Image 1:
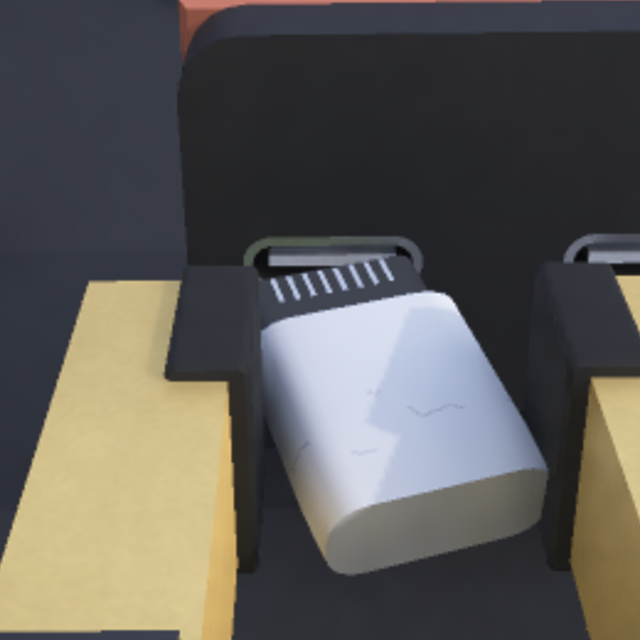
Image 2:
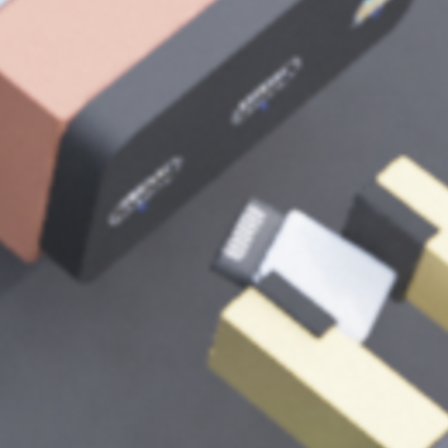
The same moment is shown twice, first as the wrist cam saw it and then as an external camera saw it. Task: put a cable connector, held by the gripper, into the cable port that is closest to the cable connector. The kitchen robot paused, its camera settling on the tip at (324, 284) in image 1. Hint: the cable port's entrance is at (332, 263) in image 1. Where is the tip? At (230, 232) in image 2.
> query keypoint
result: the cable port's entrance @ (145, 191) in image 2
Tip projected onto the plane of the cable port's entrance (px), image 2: (148, 167)
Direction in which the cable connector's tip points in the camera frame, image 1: [-0.30, -0.64, 0.70]
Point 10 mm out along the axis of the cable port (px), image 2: (181, 219)

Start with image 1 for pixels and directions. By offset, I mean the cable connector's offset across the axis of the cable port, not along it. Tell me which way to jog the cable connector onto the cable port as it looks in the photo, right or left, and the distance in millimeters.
Right, 0.9 millimeters

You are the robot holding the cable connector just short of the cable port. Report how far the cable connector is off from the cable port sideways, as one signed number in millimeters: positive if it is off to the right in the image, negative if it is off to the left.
-0.9 mm
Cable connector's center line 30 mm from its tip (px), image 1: (431, 500)

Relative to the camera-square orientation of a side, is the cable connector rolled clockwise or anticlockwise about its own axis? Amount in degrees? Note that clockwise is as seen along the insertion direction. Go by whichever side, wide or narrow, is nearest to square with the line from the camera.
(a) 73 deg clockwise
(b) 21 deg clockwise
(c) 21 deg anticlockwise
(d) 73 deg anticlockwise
b
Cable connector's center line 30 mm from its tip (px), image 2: (359, 309)
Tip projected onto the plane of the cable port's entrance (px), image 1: (323, 194)
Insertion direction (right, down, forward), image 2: [-0.69, -0.61, 0.39]
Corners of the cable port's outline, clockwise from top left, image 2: (116, 209), (177, 158), (173, 172), (112, 223)
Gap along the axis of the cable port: 22.2 mm

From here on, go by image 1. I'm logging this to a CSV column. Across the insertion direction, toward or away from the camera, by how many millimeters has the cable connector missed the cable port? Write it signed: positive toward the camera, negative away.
9.2

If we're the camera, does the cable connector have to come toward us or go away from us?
away from us
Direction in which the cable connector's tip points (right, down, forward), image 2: [-0.85, -0.52, 0.07]
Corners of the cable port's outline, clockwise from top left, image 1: (253, 246), (412, 244), (411, 280), (254, 282)

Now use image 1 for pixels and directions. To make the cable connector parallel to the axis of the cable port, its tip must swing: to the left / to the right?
Right

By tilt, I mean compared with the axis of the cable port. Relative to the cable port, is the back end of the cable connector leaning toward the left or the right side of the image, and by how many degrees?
Toward the right side, 17 degrees
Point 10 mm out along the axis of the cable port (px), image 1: (334, 304)

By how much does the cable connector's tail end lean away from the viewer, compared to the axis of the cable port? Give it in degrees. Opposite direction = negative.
13

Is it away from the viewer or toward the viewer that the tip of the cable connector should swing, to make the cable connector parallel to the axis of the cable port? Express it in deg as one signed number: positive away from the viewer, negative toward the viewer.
13

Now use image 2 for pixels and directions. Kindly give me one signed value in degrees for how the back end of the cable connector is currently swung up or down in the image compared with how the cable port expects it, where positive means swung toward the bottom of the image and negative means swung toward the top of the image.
-8°

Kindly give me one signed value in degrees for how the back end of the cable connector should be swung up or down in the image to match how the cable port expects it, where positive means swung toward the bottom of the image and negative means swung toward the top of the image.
+8°
